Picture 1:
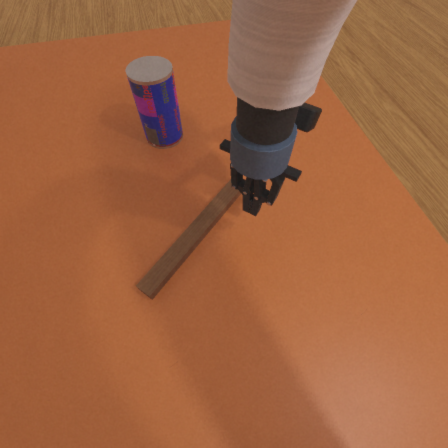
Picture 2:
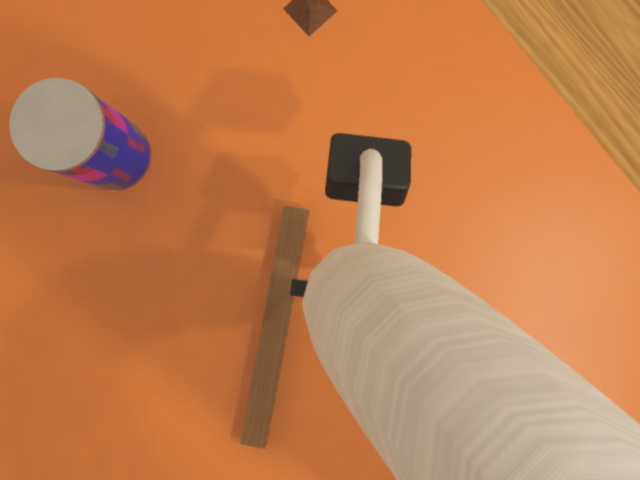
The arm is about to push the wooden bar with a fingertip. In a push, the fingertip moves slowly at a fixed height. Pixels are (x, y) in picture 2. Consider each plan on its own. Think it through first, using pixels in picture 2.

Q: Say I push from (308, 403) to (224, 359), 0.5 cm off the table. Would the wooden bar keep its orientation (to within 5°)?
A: Center of mass: (275, 325)
Looking along the push, its line passes 4.8 cm left of the center of mass.
Pushing on the left turns it clockwise.
Answer: No

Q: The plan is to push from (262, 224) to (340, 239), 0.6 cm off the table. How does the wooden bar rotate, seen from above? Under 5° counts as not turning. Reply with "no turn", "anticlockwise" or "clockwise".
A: Center of mass: (275, 325)
Looking along the push, its line passes 8.6 cm left of the center of mass.
Pushing on the left turns it clockwise.
Answer: clockwise
